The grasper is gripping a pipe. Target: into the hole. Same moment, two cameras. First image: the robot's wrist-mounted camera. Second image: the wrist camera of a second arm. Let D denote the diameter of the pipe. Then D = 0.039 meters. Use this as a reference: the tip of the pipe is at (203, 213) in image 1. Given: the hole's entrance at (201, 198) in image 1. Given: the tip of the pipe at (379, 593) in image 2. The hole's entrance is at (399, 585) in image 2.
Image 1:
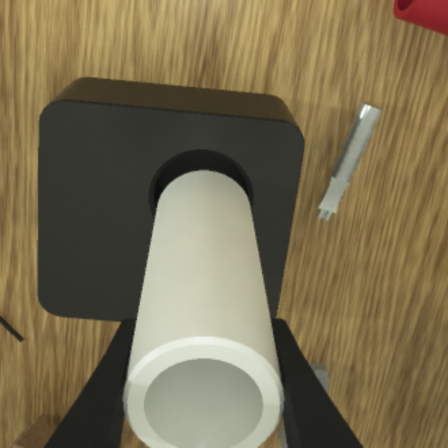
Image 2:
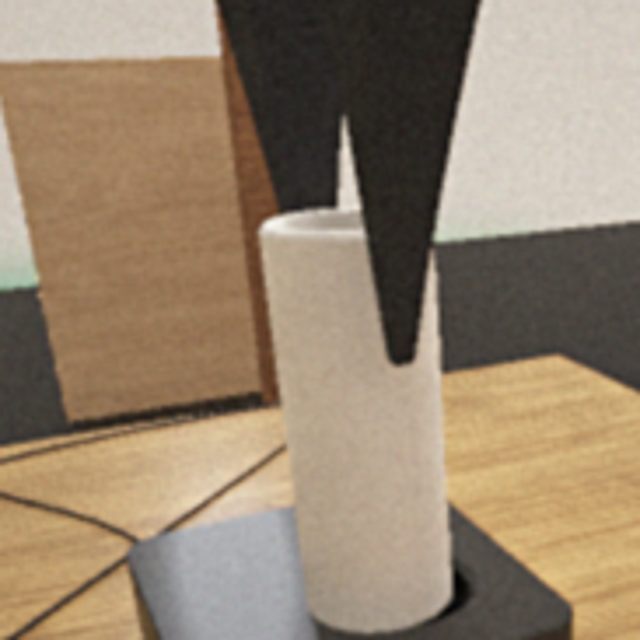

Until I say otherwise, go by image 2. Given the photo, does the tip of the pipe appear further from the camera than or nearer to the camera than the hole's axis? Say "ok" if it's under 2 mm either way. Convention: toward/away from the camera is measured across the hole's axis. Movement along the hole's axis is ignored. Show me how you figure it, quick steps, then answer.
Image 2: leading end at (379, 593), hole at (399, 585)
Image 1: leading end at (203, 213), hole at (201, 198)
Let g be the gap along the axis, d the offset away from image 2's camera, and s the offset to the right in image 2
s ≈ -5.5 mm
In image 2 it looks -1.6 mm out along the axis: 0.87 g + 0.49 d + 0.01 s = -1.6
In image 1 it looks 1.2 mm across the axis (right is positive): -0.9 d + 0.43 s = 1.2
Solving: g = 0.5 mm, d = -4.0 mm
Answer: nearer

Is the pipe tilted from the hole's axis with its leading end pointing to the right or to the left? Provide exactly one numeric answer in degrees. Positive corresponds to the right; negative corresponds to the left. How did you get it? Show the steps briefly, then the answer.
Leading end at (379, 593)
50 mm back along its center line: (363, 418)
If it were straight, that would be at (366, 418)
The difference has a component of 2.7 px to the left
At about 4.05 px/mm, that's 2.7 / 4.05 = 0.7 mm
Its rear end leans asin(0.7 / 50) = 1° that way, so its leading end points to the right
Answer: +1

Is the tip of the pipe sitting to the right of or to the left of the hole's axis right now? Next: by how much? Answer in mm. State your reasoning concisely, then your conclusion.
Leading end at (379, 593), hole at (399, 585)
Gap along the axis ≈ 0.4 mm
Pushed straight in, it lands at (379, 594)
Its miss has a component of 20.3 px to the left
Scale that way ≈ 3.68 px/mm
Offset = 20.3 / 3.68 = 5.5 mm
Answer: left, 5.5 mm
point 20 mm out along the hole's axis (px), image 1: (200, 221)
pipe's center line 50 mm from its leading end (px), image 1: (203, 286)
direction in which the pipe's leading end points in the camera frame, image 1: [0.00, -0.31, 0.95]
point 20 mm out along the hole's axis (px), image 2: (395, 520)
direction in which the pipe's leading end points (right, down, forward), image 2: [0.04, 0.90, 0.44]
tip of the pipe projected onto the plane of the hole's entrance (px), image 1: (203, 213)
